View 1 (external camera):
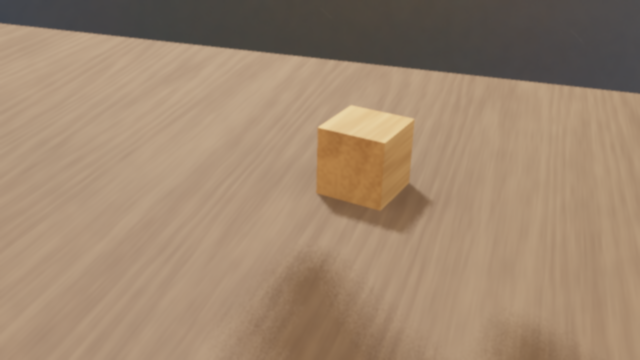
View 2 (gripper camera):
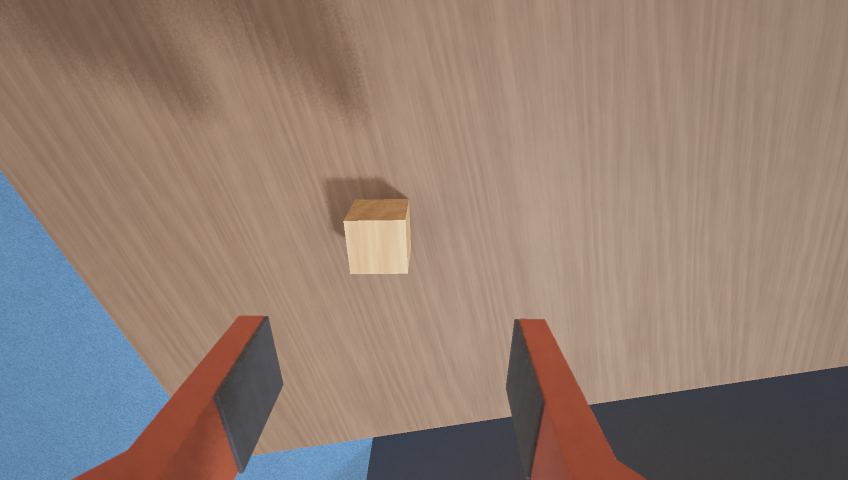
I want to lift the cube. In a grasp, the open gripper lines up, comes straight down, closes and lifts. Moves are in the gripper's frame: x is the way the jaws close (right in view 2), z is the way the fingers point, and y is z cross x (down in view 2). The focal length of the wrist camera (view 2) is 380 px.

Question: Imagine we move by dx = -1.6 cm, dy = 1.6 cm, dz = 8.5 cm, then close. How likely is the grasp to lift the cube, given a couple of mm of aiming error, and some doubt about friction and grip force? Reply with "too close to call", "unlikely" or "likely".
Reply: unlikely

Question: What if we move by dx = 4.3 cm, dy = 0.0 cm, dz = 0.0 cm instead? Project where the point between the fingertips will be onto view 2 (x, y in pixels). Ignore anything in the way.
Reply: (559, 355)

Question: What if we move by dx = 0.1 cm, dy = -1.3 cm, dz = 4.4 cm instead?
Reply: (404, 236)

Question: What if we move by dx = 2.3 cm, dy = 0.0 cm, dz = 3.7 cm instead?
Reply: (469, 279)

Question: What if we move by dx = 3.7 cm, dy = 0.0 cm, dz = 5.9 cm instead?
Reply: (498, 250)
